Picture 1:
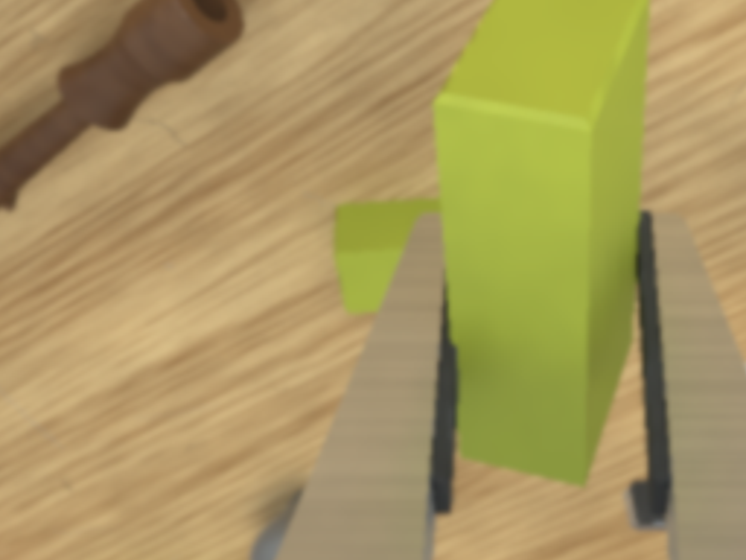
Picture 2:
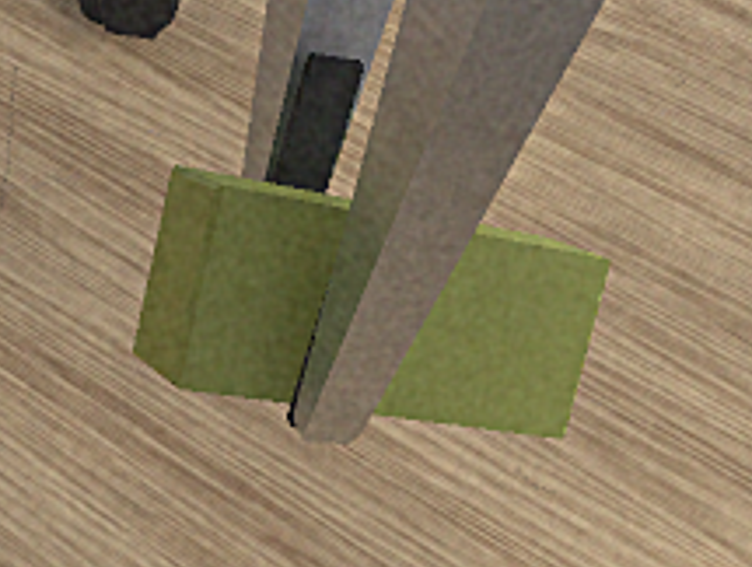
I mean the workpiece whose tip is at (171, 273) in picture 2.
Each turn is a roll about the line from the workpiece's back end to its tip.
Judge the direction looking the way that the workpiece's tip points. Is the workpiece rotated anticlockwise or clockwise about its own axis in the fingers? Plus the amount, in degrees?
Clockwise, 16°
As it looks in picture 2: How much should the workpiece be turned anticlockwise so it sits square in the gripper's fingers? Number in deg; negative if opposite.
-16
